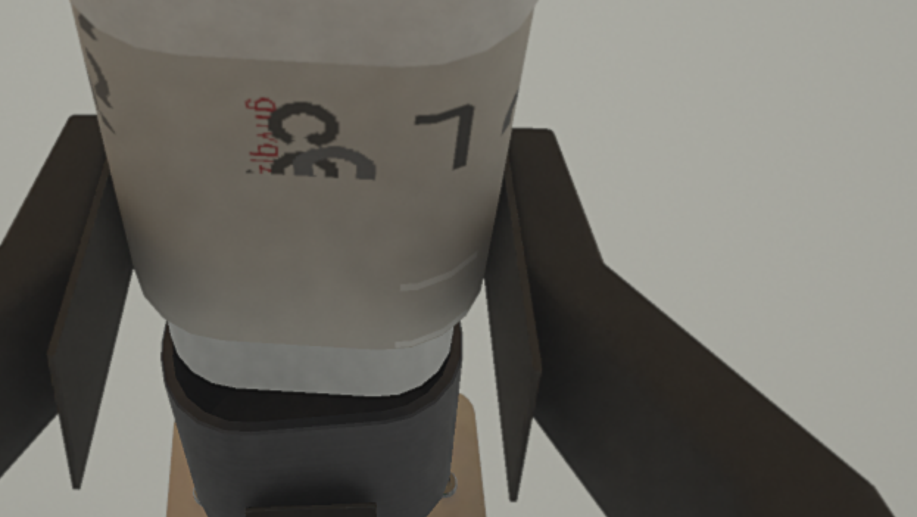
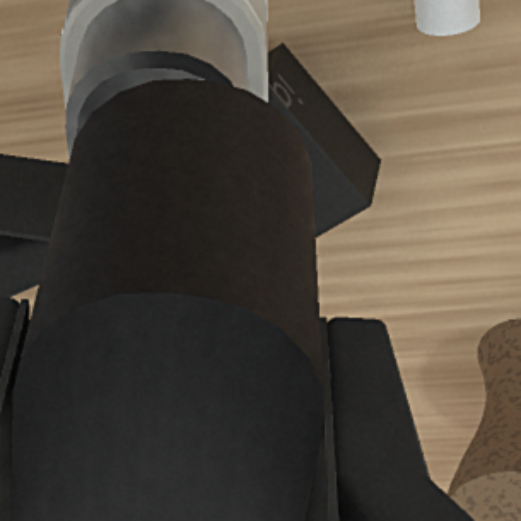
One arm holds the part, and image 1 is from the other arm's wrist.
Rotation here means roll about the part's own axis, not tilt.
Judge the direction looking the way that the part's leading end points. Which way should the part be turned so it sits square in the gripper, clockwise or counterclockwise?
counterclockwise
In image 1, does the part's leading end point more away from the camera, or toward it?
toward
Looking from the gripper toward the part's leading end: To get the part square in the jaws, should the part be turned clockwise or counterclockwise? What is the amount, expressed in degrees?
3.1° counterclockwise
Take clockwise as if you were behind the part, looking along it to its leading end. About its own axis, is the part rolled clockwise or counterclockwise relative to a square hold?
clockwise
